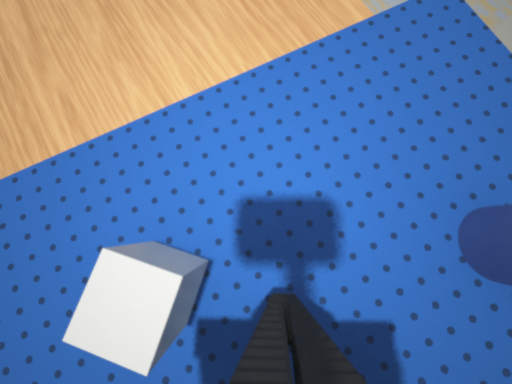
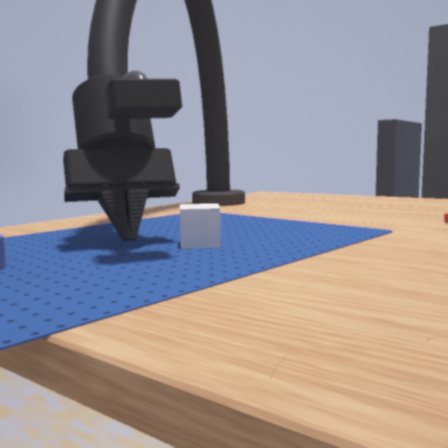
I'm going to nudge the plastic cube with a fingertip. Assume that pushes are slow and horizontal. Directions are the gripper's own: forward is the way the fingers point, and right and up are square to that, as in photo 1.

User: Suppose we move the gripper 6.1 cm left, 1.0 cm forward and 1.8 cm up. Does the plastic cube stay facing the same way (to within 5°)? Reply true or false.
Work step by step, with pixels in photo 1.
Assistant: The push goes from (283, 296) to (169, 253).
In photo 1, it goes mostly left.
The center of mass is at (150, 292). Projected to the push's height, it's at (160, 286).
The push's line passes above the center of mass.
Pushing left, above the center of mass, turns it counterclockwise.
Answer: false
